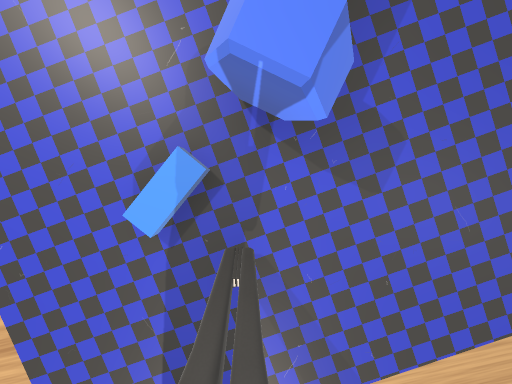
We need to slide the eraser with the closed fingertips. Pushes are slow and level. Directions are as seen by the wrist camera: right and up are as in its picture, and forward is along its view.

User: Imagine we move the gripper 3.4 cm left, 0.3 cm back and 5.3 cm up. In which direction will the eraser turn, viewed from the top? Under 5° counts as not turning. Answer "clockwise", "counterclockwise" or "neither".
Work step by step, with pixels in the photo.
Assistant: The push goes from (239, 250) to (178, 159).
In the photo, it goes mostly up.
The center of mass is at (167, 191).
The push's line passes right of the center of mass.
Pushing up, right of the center of mass, turns it counterclockwise.
Answer: counterclockwise

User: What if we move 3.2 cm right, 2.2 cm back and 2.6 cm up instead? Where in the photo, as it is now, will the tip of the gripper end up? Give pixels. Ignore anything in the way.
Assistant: (301, 208)

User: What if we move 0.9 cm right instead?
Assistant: (255, 250)

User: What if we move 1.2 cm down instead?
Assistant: (239, 271)
